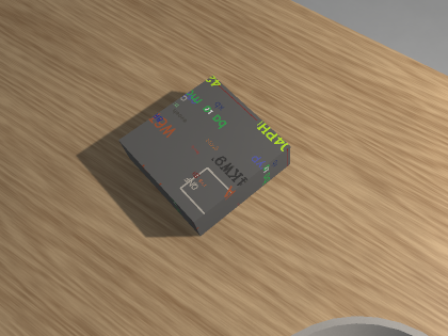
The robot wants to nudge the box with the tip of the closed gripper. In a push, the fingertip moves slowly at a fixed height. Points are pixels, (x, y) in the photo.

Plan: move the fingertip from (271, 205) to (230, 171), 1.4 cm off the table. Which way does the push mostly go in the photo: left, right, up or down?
left

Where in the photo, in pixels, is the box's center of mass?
(206, 152)

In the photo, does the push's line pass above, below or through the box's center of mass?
Through it

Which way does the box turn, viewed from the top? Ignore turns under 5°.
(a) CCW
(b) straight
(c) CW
b
